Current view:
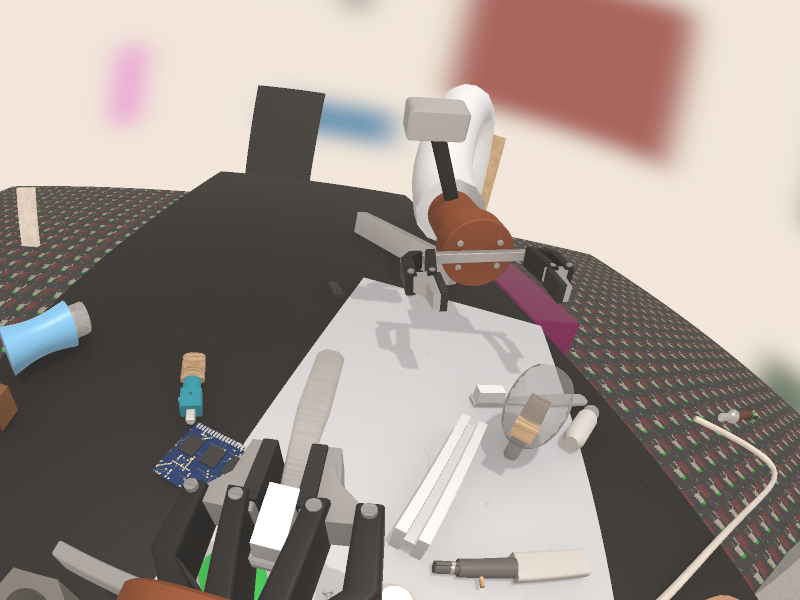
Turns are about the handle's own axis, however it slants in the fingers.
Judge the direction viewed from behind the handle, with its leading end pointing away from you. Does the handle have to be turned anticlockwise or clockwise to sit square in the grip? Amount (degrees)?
10° anticlockwise
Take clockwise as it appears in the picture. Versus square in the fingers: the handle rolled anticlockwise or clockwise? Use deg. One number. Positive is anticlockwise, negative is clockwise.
-10
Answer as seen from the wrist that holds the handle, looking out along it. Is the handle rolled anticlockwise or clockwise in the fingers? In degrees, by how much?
10° clockwise
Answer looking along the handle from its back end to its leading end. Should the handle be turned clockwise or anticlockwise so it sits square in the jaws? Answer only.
Anticlockwise
